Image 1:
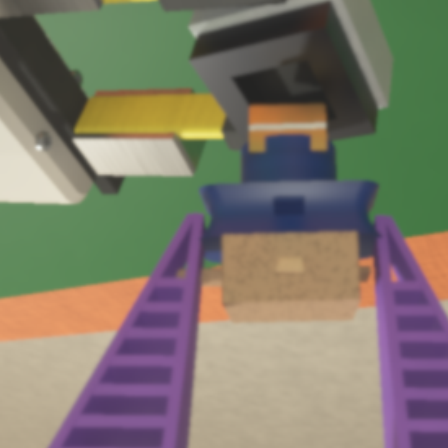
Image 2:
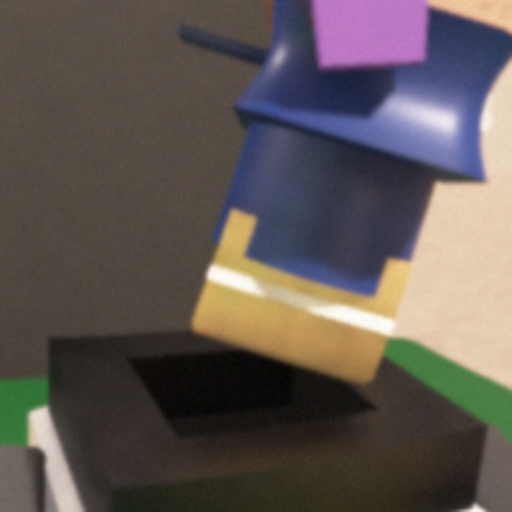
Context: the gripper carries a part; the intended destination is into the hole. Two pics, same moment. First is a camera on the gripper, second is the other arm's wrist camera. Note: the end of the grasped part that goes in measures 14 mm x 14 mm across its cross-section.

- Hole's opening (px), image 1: [285, 98]
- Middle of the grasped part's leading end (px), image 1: [287, 120]
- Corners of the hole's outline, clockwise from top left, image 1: [230, 77], [307, 59], [337, 118], [265, 132]
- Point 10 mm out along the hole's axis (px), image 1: [276, 137]
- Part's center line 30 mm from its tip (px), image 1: [291, 270]
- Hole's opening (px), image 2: [245, 385]
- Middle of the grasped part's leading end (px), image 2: [278, 342]
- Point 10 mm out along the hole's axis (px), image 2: [253, 268]
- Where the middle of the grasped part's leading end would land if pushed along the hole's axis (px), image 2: [275, 381]
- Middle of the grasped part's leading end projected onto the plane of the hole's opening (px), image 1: [290, 107]
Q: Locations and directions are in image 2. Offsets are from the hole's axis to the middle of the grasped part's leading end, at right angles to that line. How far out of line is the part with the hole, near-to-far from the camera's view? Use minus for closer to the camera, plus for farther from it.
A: +1 mm
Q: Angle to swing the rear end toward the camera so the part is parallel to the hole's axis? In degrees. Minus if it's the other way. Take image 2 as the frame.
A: 10
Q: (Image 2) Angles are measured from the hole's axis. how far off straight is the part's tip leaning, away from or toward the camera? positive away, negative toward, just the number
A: -10°
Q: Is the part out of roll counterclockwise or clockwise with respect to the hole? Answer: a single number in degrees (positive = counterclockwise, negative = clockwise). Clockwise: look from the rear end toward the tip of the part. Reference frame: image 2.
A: -24
